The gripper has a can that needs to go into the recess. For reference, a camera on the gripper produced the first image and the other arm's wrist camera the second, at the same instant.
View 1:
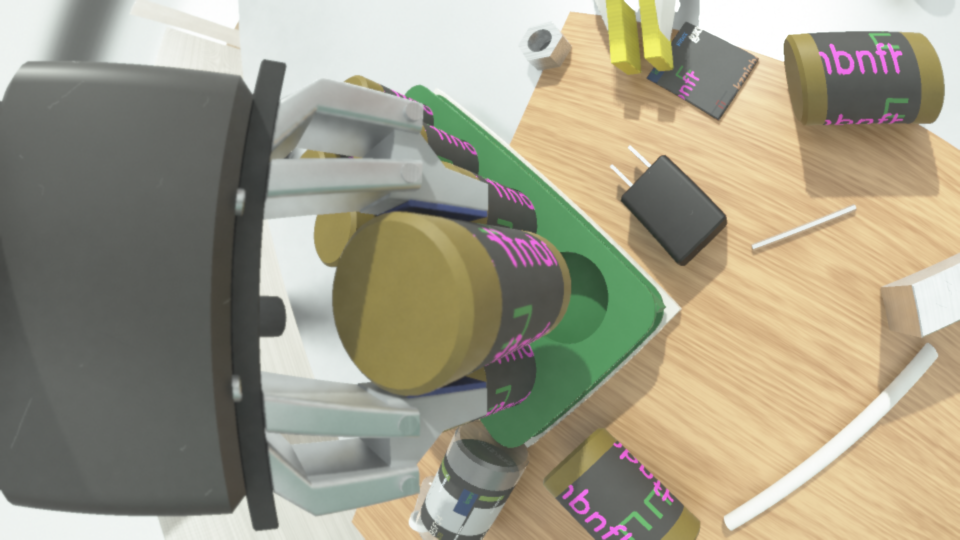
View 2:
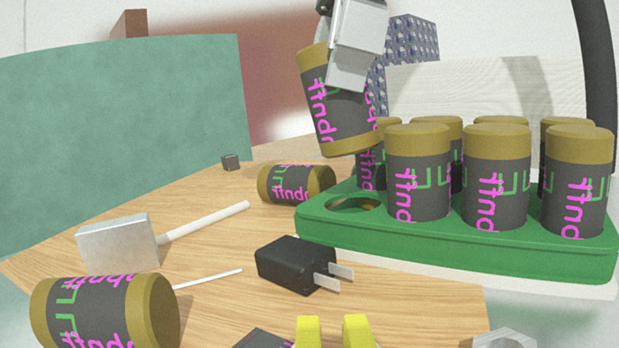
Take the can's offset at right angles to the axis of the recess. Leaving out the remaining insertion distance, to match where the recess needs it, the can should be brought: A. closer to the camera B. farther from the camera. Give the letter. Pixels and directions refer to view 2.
B

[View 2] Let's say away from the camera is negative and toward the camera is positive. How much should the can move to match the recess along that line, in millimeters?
-4 mm

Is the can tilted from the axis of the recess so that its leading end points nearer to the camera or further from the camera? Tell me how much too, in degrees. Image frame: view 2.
nearer, 3°

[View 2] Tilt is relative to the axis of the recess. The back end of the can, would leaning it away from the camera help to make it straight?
No

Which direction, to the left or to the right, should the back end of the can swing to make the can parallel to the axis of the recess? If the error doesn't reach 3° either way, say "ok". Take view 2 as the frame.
right

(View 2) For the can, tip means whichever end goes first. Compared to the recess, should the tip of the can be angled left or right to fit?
Left.

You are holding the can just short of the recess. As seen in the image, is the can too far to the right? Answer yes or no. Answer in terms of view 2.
Yes

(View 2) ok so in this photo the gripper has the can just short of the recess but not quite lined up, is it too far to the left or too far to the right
too far to the right
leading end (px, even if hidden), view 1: [519, 286]
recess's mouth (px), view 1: [564, 298]
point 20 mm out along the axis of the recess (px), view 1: [543, 298]
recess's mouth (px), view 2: [353, 202]
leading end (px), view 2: [351, 150]
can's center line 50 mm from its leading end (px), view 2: [332, 77]
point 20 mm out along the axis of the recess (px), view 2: [351, 174]
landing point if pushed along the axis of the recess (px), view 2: [356, 204]
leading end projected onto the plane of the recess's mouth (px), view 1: [562, 288]
